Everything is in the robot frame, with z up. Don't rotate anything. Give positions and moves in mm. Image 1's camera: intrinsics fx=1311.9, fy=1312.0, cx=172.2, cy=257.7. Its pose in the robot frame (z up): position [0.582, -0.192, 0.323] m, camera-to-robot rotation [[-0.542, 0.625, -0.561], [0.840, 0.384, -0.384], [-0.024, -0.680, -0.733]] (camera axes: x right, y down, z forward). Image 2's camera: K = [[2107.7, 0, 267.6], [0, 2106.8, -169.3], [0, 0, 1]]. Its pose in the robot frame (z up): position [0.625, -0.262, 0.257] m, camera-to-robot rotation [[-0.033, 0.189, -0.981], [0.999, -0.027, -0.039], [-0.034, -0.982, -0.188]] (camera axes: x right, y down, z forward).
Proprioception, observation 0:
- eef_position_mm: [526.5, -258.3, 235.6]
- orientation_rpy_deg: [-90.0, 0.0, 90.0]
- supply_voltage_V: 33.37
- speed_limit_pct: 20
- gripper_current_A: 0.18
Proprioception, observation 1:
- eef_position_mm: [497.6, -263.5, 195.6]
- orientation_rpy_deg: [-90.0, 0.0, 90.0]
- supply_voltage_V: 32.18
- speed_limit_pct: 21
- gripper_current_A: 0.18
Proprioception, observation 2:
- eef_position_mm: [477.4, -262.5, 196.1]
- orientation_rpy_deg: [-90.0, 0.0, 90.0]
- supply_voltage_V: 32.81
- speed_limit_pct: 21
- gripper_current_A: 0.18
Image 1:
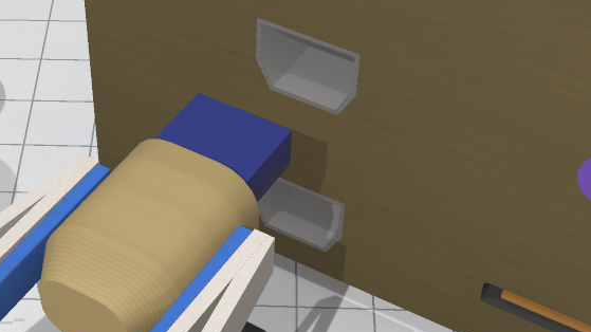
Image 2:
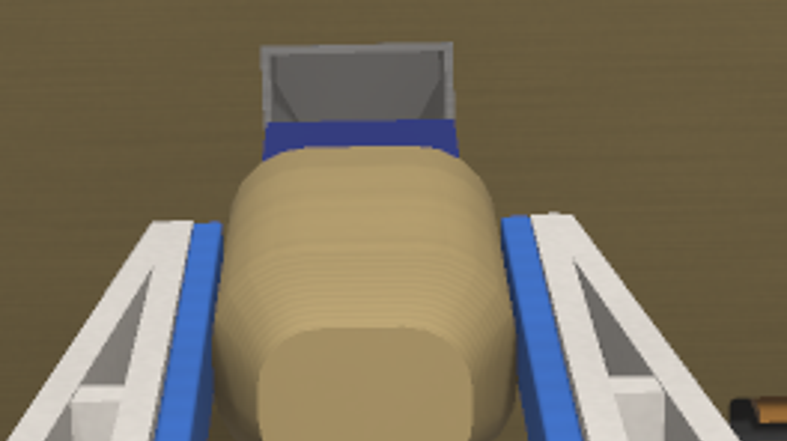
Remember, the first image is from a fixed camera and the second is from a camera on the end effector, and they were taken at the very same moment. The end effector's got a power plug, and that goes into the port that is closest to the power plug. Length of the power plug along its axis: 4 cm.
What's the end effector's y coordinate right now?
-262.5

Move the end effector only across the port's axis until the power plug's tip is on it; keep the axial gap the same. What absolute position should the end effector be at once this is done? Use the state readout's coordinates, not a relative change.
[477.4, -262.6, 196.0]
